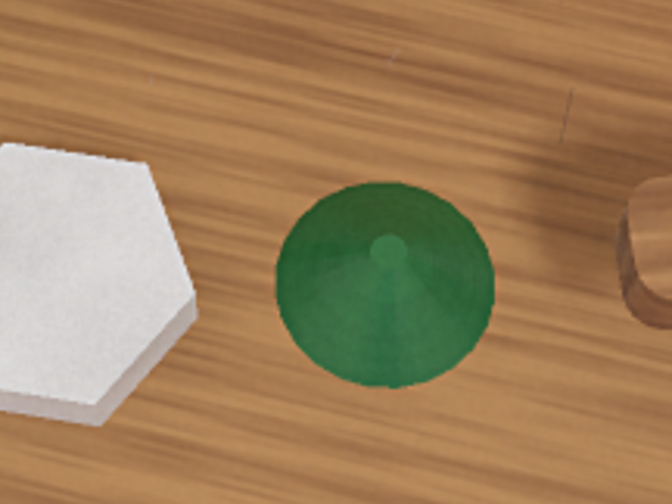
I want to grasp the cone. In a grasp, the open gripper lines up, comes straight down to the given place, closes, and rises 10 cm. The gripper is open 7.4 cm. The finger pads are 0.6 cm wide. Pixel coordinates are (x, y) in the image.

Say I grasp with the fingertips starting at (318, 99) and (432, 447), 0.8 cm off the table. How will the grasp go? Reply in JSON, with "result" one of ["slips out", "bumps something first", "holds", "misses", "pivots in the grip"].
{"result": "slips out"}
